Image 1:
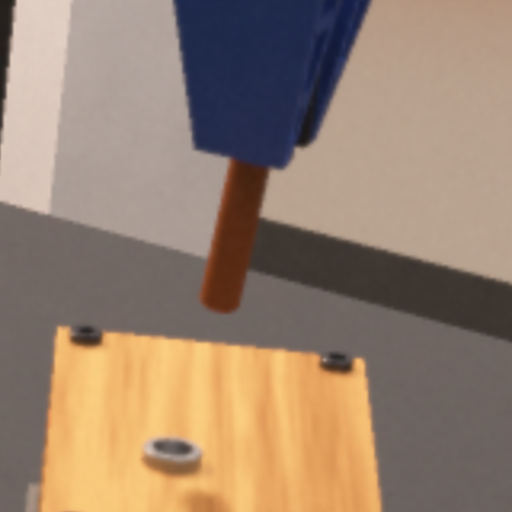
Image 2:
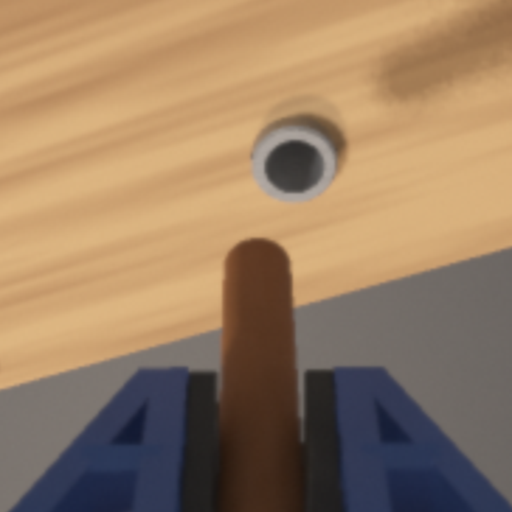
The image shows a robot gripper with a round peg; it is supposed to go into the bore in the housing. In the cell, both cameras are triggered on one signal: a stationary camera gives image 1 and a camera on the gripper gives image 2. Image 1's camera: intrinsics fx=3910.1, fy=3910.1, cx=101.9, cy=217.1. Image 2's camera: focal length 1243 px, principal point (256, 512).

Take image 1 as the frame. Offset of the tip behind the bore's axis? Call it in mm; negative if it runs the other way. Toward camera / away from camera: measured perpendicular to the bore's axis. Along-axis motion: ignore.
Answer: +3
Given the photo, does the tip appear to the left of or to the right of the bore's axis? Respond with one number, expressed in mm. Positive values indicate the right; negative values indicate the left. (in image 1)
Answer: +5
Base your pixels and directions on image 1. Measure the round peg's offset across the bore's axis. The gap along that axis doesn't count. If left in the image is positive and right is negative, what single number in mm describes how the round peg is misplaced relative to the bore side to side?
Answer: -5 mm
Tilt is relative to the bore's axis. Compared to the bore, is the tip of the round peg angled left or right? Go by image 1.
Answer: Left.
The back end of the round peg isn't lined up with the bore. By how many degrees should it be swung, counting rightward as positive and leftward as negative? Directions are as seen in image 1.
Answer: -5°
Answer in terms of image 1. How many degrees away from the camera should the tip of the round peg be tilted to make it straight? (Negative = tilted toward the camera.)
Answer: -2°
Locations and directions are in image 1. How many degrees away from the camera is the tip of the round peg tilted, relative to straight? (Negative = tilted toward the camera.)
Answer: 2°
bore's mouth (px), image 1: (173, 447)
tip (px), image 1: (218, 306)
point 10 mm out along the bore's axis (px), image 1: (179, 395)
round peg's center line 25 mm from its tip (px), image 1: (247, 176)
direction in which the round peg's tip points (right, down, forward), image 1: [-0.19, 0.91, 0.36]
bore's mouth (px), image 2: (294, 167)
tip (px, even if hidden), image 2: (257, 265)
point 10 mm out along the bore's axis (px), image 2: (296, 211)
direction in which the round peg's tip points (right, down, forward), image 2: [-0.01, -0.65, 0.76]
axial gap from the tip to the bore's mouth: 26 mm
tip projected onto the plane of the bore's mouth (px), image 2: (257, 139)
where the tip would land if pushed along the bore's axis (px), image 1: (201, 443)
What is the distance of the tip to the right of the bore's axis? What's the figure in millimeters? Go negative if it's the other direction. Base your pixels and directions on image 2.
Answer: -5
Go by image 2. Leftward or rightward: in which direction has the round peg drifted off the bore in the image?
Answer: Leftward
